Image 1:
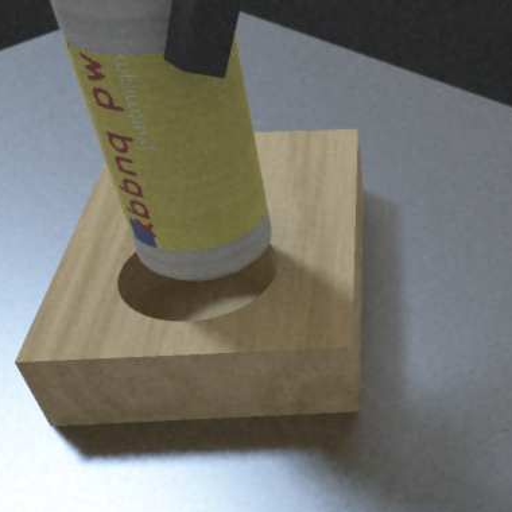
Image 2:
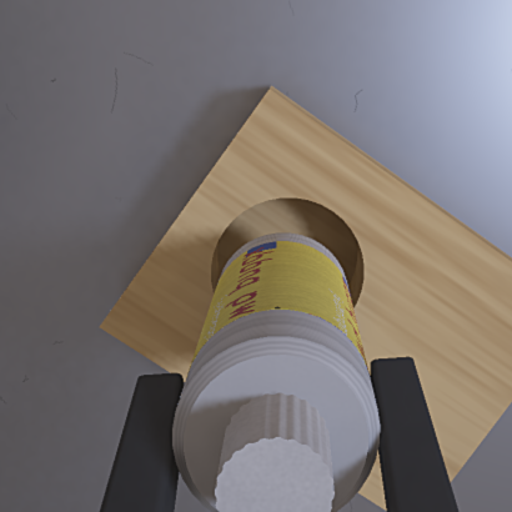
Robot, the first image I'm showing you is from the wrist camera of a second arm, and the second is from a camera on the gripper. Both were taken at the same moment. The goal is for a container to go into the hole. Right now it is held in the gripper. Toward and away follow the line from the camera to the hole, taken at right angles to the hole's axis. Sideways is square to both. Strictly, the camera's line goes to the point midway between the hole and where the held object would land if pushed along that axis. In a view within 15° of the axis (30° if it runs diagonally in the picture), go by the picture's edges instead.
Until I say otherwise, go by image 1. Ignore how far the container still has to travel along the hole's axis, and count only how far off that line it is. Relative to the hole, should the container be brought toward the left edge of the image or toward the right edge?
It should be brought toward the left edge.
